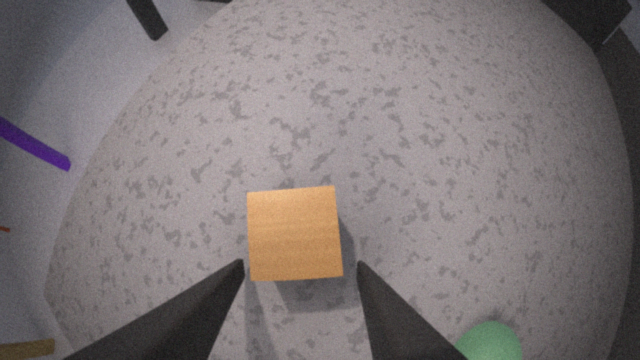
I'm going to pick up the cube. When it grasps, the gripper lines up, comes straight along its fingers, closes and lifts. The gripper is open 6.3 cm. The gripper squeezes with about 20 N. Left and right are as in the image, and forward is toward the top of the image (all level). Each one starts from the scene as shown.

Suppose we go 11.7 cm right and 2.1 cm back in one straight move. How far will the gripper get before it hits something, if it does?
About 1.5 cm

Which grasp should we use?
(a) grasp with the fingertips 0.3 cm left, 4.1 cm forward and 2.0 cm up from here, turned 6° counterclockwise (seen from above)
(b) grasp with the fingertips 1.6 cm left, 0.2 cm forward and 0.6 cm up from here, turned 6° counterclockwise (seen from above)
(a)

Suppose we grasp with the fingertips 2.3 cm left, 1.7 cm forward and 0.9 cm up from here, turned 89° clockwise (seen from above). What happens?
It slips out as the fingers close.

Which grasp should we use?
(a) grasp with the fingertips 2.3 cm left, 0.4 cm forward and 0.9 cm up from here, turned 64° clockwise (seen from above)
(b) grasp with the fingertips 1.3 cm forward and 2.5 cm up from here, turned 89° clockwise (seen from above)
(b)

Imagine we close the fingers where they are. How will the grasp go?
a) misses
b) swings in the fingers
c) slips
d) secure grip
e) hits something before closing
d

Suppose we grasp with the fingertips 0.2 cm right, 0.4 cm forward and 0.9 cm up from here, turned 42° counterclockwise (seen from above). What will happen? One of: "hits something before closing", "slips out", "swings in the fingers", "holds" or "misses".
slips out

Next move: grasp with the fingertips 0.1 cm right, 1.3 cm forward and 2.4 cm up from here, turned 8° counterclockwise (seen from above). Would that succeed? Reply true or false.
true

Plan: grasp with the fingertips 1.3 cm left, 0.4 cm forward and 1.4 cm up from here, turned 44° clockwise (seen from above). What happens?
It slips out as the fingers close.

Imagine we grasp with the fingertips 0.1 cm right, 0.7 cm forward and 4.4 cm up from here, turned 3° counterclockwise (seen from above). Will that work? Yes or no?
No

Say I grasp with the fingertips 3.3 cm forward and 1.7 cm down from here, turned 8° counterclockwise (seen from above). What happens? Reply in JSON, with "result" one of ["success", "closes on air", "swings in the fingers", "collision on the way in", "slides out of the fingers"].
{"result": "collision on the way in"}
